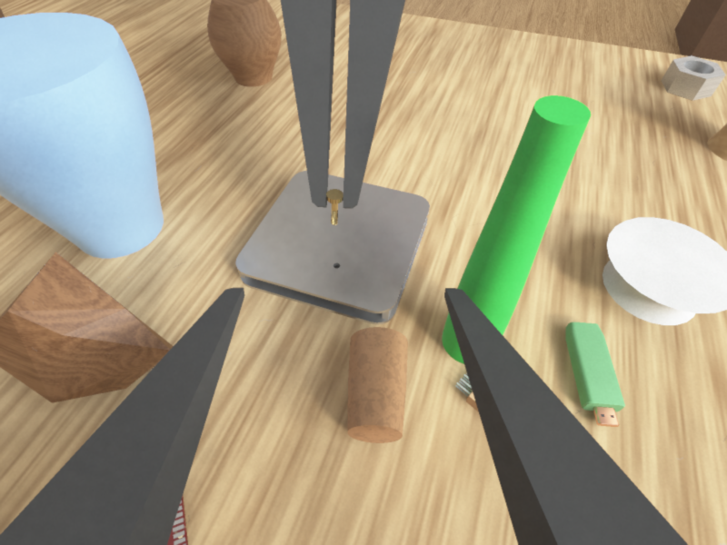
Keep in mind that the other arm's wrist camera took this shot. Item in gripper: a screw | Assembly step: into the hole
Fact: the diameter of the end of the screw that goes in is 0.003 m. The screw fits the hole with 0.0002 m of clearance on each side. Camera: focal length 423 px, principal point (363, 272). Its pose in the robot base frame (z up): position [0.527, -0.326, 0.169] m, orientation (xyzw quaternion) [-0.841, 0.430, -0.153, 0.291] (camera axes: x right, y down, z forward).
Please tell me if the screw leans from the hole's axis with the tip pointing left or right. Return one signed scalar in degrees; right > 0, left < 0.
-4

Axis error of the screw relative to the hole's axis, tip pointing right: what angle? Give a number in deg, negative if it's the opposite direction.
-4

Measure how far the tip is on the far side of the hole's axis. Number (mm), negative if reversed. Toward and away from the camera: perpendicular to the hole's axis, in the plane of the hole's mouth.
1.9

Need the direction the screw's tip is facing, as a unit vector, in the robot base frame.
[-0.07, 0.02, -1.00]

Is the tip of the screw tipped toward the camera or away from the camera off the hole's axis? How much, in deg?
2° toward

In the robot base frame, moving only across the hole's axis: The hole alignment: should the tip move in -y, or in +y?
-y

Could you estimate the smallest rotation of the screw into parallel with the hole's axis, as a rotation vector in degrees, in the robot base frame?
[-1, -4, 0]
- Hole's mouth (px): (336, 265)
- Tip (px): (334, 223)
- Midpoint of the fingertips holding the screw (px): (334, 207)
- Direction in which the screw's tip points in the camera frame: [-0.07, 0.65, 0.75]
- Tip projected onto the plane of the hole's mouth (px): (336, 262)
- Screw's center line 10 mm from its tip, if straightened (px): (333, 205)
